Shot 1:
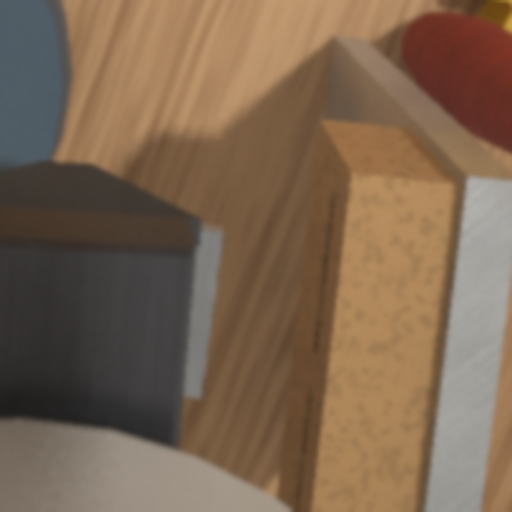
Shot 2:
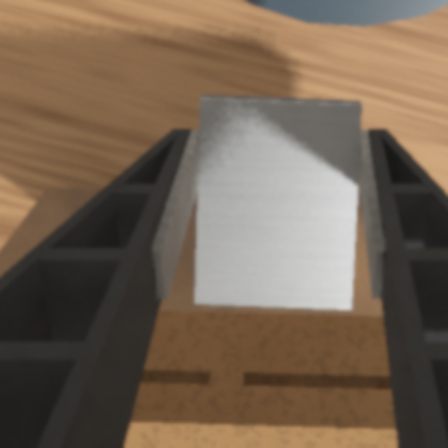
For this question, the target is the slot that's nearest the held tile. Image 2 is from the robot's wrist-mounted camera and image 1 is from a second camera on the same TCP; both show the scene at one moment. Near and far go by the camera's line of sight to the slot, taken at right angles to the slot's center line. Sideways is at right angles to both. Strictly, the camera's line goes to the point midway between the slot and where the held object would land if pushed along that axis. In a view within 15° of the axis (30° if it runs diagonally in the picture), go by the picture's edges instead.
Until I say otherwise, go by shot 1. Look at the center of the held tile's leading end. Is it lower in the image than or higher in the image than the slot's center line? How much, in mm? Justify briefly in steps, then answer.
Leading end at (212, 313), slot at (324, 274)
Gap along the axis ≈ 19.0 mm
Pushed straight in, it lands at (319, 325)
Its miss has a component of 50.9 px down in the image
Scale that way ≈ 6.25 px/mm
Offset = 50.9 / 6.25 = 8.1 mm
=> Lower, 8.1 mm

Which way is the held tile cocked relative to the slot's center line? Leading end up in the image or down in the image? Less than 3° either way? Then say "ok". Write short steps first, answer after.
Leading end at (212, 313)
10 mm back along its center line: (157, 300)
If it were straight, that would be at (156, 306)
The difference has a component of 5.8 px up in the image
At about 6.24 px/mm, that's 5.8 / 6.24 = 0.9 mm
Its rear end leans asin(0.9 / 10) = 5° that way, so its leading end points down in the image
=> Down

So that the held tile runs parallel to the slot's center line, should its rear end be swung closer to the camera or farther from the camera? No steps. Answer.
Closer

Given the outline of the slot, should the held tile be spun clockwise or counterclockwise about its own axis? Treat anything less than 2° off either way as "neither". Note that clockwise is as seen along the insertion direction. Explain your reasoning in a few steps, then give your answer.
Across its leading end, its midline runs from (201, 394) to (223, 230)
Matched to the slot, that would run from (201, 393) to (223, 231)
So it's rolled about 1° counterclockwise
=> neither
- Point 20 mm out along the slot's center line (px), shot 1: (212, 262)
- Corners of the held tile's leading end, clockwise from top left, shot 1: (224, 227), (202, 390), (200, 399), (223, 234)
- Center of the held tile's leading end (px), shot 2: (273, 303)
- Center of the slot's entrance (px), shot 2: (317, 380)
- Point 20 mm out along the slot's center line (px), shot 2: (319, 297)
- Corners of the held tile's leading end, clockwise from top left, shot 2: (197, 296), (350, 302), (351, 310), (194, 304)
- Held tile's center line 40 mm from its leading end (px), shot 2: (281, 102)
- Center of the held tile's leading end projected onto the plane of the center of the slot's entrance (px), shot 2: (273, 382)

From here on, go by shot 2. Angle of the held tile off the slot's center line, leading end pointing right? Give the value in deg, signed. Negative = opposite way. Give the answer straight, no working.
-2
